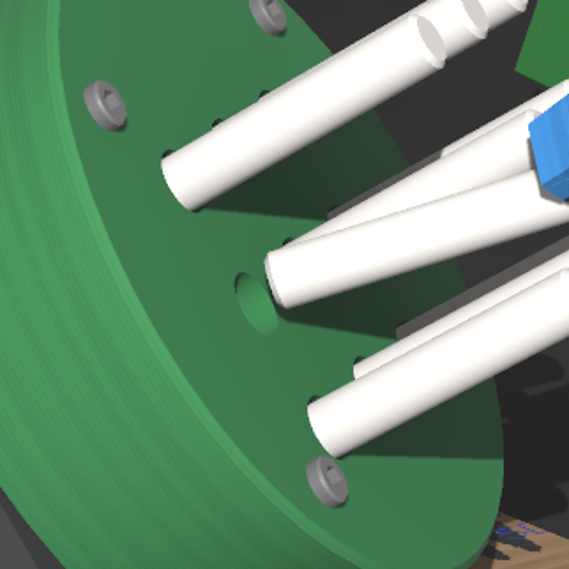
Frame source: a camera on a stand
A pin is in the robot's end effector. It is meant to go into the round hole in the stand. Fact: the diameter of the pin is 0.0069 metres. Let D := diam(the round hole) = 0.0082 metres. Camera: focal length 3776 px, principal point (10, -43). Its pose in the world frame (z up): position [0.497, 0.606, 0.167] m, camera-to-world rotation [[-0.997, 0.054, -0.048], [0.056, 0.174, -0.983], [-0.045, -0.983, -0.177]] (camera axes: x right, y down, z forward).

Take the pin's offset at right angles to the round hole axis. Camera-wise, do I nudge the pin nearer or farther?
nearer

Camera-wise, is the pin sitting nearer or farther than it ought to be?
farther

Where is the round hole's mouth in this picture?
(256, 304)

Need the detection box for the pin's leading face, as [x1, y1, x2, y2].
[264, 259, 279, 305]

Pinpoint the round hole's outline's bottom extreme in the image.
(273, 335)

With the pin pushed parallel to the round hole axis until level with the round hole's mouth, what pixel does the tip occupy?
(253, 292)

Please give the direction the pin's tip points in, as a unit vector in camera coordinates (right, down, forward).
[-0.94, 0.31, 0.16]

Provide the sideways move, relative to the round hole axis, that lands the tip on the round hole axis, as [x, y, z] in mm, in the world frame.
[-0.2, 1.1, -1.1]

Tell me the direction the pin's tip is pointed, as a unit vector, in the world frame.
[0.94, -0.15, -0.29]

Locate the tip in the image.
(272, 282)

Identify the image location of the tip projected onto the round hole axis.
(275, 294)

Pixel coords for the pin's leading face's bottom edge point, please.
(279, 305)

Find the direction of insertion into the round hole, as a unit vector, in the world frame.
[0.77, -0.39, -0.51]

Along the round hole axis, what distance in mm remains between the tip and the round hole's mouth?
2.7 mm

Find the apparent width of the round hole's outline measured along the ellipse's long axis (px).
72 px

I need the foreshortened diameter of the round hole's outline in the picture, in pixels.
30 px

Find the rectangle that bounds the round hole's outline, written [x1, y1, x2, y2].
[234, 272, 278, 336]

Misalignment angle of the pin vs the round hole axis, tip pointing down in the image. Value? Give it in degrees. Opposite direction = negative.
-12

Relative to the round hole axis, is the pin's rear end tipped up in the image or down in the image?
down

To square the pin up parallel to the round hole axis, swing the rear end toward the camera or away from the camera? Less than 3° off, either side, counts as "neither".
toward

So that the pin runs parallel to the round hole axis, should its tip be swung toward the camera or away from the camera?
away

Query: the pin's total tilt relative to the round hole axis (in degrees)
21°
